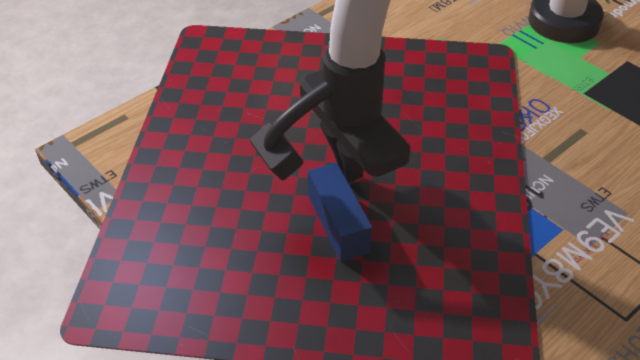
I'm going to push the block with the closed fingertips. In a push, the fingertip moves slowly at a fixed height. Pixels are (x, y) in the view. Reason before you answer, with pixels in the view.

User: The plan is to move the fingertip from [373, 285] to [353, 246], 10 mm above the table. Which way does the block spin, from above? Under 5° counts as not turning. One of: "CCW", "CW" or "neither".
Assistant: Center of mass: [338, 210]
The line of the push goes through the center of mass.
That leaves almost no lever to turn it.
Answer: neither
